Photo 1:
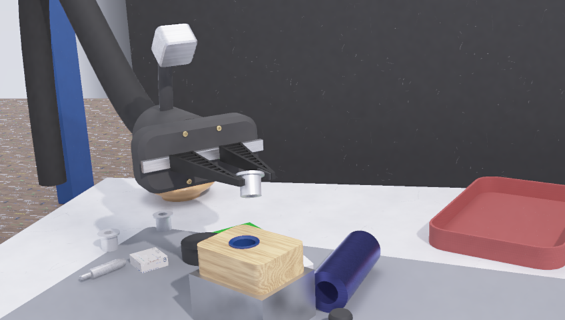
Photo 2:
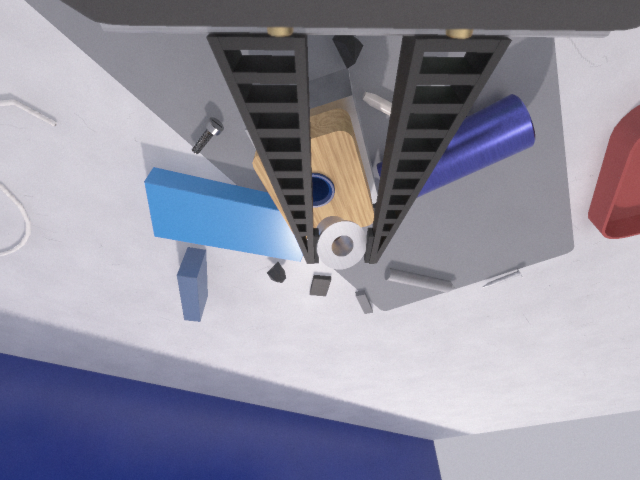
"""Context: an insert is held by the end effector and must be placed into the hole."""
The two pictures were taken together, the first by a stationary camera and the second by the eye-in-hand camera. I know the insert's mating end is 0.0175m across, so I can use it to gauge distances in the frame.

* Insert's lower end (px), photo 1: (251, 196)
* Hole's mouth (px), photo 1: (244, 241)
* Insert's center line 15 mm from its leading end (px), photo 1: (250, 178)
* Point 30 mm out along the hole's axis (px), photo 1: (242, 206)
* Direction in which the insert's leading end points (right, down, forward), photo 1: [0.07, 0.97, -0.23]
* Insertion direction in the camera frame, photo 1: [0.04, 0.96, 0.27]
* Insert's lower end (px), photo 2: (332, 232)
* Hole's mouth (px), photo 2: (313, 191)
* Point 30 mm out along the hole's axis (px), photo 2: (312, 228)
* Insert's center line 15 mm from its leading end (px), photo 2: (340, 243)
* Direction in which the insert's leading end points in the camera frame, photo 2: [-0.25, -0.37, 0.90]
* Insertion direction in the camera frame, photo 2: [-0.02, -0.75, 0.66]
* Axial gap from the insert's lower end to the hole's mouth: 35.5 mm
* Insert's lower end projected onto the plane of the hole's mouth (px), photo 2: (330, 188)
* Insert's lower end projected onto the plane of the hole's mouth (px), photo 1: (253, 237)
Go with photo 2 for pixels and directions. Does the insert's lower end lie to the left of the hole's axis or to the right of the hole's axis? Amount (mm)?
Right, 10.2 mm
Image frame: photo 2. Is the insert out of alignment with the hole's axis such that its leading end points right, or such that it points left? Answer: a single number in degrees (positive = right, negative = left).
-13
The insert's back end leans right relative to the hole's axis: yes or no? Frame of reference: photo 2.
Yes
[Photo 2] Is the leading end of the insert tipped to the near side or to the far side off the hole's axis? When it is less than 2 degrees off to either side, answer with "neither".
Far side
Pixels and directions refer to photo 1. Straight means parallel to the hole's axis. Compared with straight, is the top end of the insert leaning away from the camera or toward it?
Away
